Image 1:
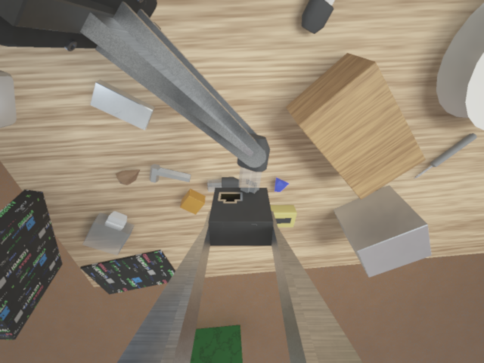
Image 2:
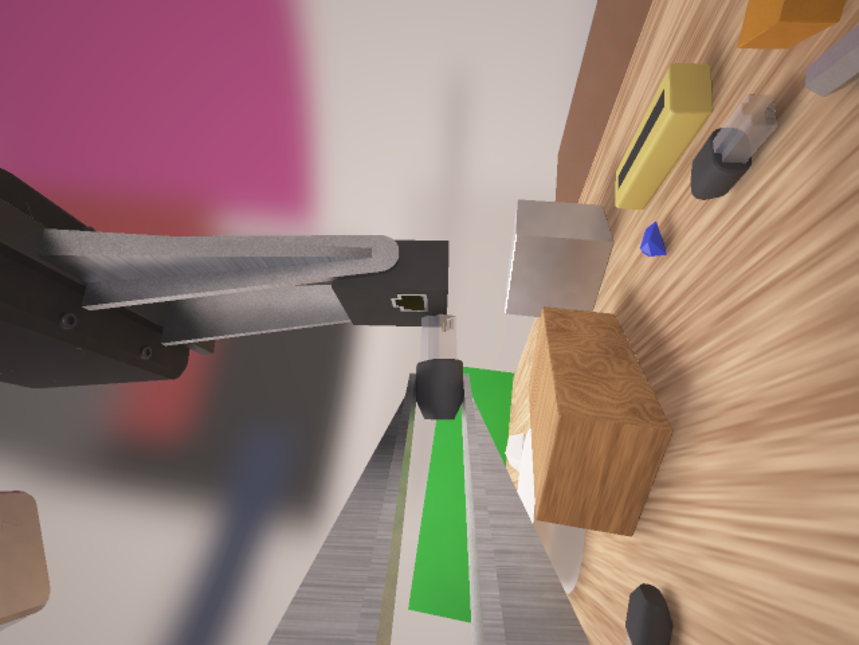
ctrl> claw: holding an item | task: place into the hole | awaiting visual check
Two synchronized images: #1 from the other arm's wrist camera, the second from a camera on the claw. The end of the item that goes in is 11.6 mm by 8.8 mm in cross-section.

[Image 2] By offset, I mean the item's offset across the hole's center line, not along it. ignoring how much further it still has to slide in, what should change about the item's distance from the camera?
make it closer
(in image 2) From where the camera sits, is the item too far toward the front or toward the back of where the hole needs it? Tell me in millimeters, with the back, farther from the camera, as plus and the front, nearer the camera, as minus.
+10.5 mm
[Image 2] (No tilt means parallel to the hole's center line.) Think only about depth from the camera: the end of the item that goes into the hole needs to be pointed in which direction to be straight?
Away from the camera
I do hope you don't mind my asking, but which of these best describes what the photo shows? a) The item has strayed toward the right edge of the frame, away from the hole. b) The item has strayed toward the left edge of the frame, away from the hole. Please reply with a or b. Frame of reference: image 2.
a
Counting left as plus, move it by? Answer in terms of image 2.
8.6 mm
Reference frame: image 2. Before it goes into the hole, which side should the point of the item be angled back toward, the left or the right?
It should be angled back toward the right.
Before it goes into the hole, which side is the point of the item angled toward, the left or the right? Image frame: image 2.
It's angled toward the left.
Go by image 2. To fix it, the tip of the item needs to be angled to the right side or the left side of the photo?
It needs to be angled to the right side.
